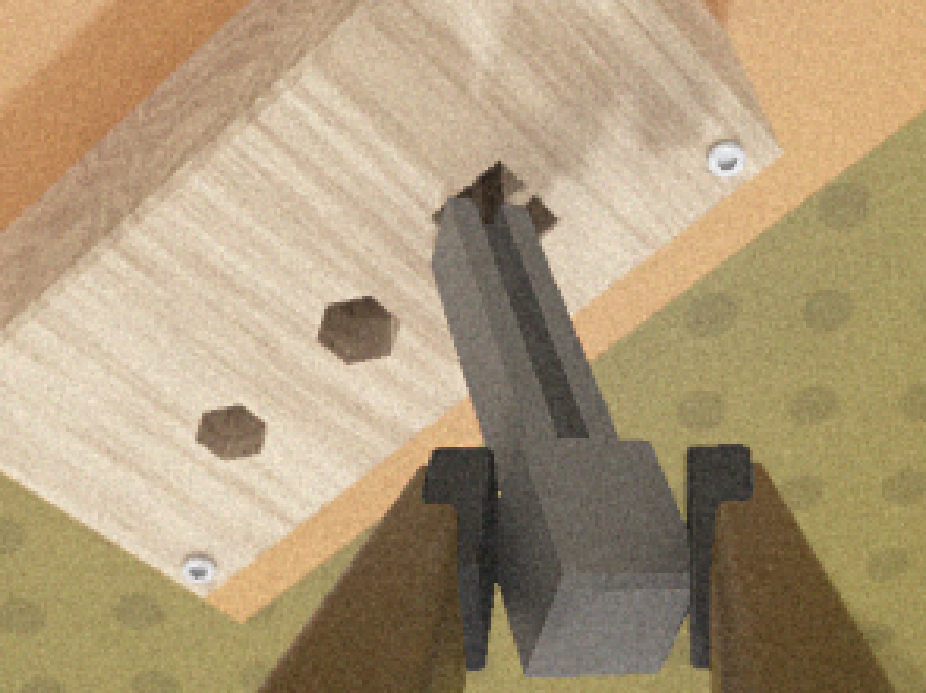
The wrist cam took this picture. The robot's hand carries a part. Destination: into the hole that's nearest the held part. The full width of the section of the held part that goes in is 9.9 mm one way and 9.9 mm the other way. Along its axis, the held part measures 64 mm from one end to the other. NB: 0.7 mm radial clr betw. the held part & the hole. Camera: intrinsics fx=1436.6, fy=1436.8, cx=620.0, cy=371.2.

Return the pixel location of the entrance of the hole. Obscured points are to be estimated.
(495, 220)
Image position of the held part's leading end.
(476, 232)
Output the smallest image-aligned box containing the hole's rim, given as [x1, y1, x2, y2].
[432, 168, 557, 269]
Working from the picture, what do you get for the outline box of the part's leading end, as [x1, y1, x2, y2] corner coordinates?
[429, 196, 524, 267]
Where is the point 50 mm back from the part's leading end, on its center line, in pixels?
(578, 524)
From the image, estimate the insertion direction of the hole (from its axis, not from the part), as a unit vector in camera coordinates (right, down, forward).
[-0.13, -0.59, 0.80]
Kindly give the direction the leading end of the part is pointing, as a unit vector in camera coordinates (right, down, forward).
[-0.27, -0.64, 0.72]
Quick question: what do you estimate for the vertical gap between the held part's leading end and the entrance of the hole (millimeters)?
1.1 mm
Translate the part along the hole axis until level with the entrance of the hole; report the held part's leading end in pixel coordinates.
(476, 228)
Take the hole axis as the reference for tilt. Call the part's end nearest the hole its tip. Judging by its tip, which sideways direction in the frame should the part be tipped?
Right
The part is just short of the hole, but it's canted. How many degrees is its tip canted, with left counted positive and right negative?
+8°
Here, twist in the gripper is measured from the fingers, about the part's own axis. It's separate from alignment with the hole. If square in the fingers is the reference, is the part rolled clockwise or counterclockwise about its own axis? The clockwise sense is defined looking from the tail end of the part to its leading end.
clockwise
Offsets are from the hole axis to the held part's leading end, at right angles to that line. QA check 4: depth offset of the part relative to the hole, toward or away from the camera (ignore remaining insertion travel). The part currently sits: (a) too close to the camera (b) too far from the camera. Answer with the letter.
b
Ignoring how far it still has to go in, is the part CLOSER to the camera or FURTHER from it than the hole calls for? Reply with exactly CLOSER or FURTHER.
FURTHER
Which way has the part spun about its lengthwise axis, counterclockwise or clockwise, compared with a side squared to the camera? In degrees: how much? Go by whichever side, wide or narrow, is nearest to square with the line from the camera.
clockwise, 29°
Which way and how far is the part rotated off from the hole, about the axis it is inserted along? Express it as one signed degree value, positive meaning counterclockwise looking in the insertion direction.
+34°
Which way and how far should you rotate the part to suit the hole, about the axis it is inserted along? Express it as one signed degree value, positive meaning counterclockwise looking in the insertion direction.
-34°
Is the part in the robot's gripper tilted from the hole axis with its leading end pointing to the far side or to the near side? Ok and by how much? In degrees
near side, 6°
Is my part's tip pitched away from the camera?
No.
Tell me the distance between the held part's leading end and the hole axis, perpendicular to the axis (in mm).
2.6 mm
